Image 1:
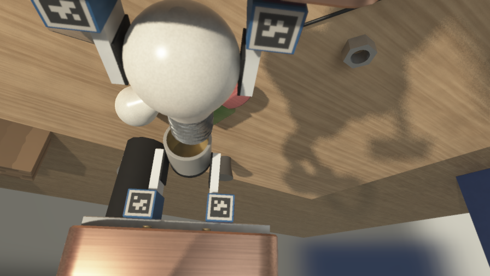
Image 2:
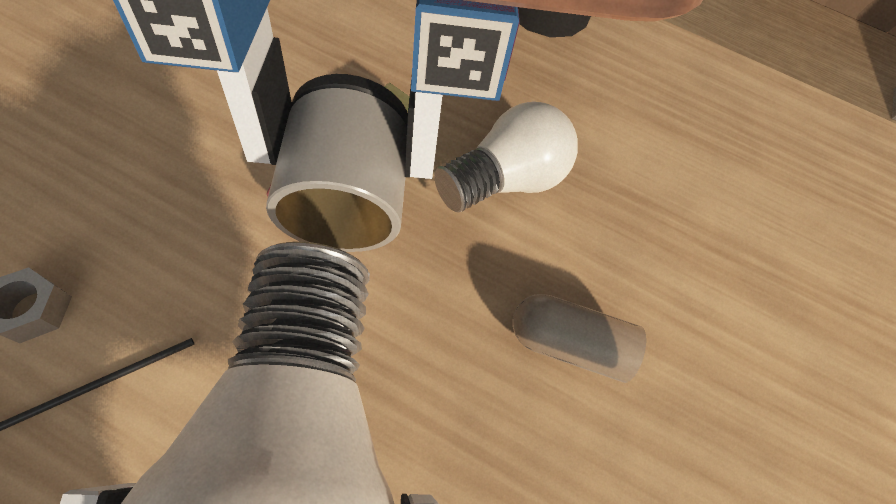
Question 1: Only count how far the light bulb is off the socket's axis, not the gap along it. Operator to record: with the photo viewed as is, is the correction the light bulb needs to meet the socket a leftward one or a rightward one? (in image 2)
Rightward

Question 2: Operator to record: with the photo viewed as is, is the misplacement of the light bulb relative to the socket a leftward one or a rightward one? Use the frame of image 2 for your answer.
Leftward

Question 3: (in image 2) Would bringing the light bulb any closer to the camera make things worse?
No
